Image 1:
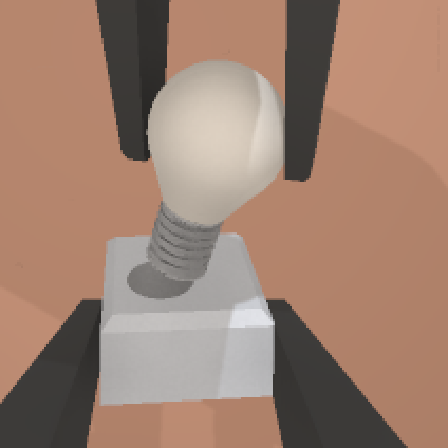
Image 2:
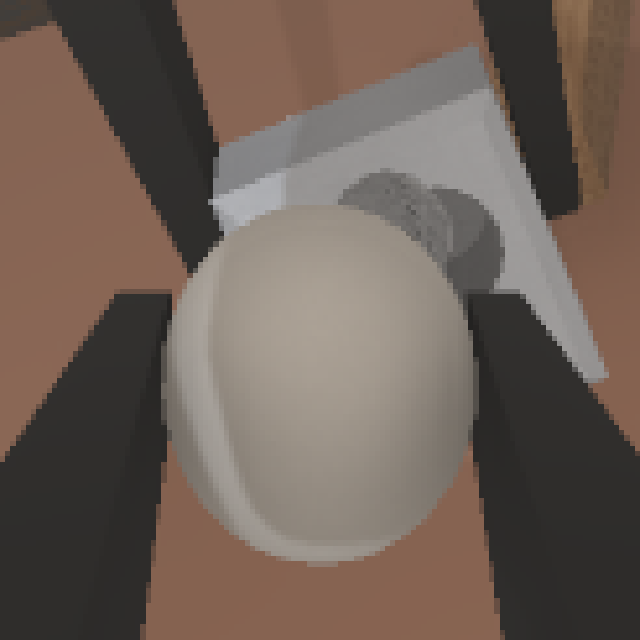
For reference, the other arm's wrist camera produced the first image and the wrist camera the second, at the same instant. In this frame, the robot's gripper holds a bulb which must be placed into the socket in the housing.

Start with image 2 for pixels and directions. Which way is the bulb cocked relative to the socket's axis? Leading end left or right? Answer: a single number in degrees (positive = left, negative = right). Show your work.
Leading end at [394, 230]
30 mm back along its center line: [307, 395]
If it were straight, that would be at [418, 404]
The difference has a component of 108.0 px left
At about 12.98 px/mm, that's 108.0 / 12.98 = 8.3 mm
Its tail end leans asin(8.3 / 30) = 16° that way, so its leading end points right
So: -16
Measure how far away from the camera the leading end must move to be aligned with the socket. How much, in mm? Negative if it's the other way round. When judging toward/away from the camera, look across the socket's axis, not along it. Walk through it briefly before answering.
Image 2: leading end at [394, 230], socket at [438, 252]
Image 1: leading end at [176, 261], socket at [160, 278]
Let g be the gap along the axis, d the offset away from image 2's camera, and s the offset to the right in image 2
s ≈ -3.9 mm
In image 2 it looks -2.7 mm out along the axis: 0.42 g + 0.91 d + 0.03 s = -2.7
In image 1 it looks 2.9 mm out along the axis: 0.86 g + 0.51 d + 0.09 s = 2.9
Solving: g = 7.5 mm, d = -6.3 mm
So: 6.3
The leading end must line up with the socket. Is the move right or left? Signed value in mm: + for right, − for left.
3.9
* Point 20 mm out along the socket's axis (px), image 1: [161, 182]
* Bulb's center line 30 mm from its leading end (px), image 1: [223, 114]
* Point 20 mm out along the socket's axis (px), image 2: [458, 357]
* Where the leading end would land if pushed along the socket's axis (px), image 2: [390, 196]
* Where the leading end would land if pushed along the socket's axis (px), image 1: [175, 299]
